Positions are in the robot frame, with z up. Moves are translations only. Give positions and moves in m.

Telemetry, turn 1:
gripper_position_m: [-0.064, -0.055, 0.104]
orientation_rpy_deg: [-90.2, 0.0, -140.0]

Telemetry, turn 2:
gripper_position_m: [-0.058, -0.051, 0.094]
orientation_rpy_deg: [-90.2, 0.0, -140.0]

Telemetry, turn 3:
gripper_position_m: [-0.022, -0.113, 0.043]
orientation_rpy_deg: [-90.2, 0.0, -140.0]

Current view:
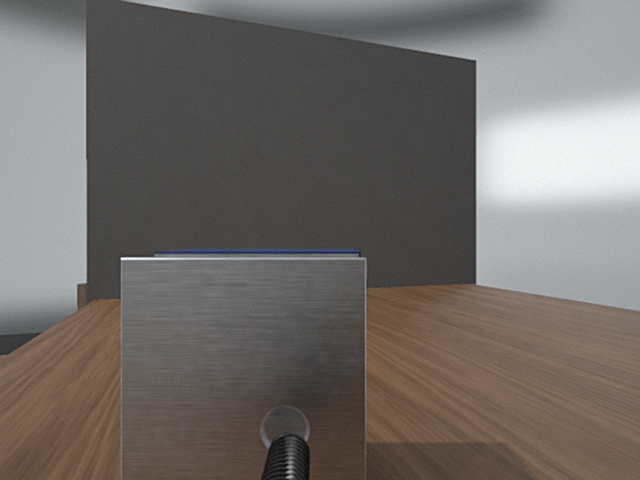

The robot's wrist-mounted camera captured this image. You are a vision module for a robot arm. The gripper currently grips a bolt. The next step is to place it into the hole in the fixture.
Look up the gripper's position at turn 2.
[-0.058, -0.051, 0.094]
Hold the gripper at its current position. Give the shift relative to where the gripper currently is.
[0.000, 0.000, 0.000]
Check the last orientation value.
[-90.2, 0.0, -140.0]
